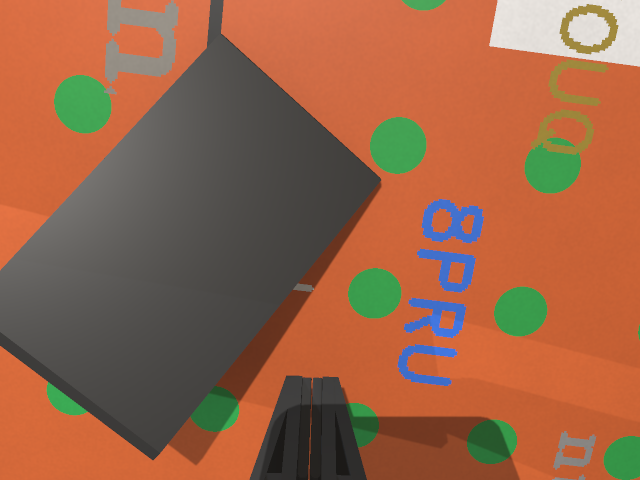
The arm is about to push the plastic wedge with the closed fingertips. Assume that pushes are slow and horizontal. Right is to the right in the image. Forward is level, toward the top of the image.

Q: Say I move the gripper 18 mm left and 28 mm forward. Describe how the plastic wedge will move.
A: It slides, and turns counterclockwise by about 25° (seen from above).

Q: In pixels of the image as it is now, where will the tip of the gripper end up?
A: [210, 255]

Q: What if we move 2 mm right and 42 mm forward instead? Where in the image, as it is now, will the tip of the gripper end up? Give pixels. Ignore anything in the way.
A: [320, 181]

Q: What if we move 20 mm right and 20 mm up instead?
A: [431, 459]
